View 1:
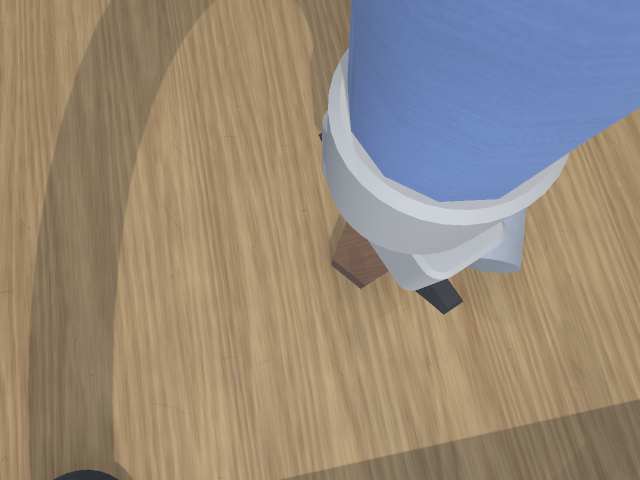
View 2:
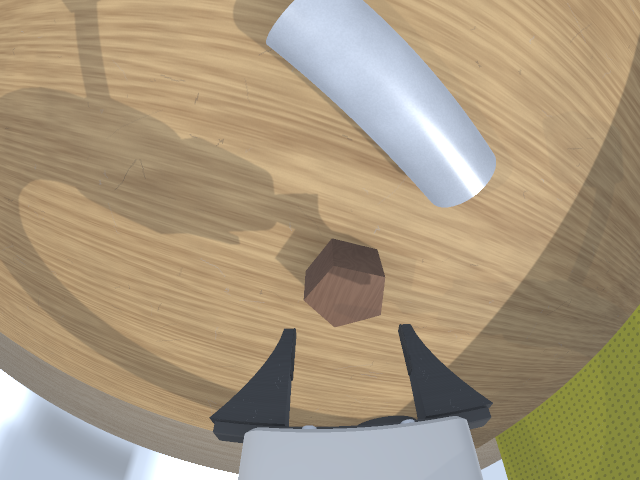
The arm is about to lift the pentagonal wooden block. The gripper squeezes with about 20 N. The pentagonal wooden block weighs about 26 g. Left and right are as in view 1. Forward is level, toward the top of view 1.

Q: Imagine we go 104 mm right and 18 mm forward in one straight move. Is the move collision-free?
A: Yes
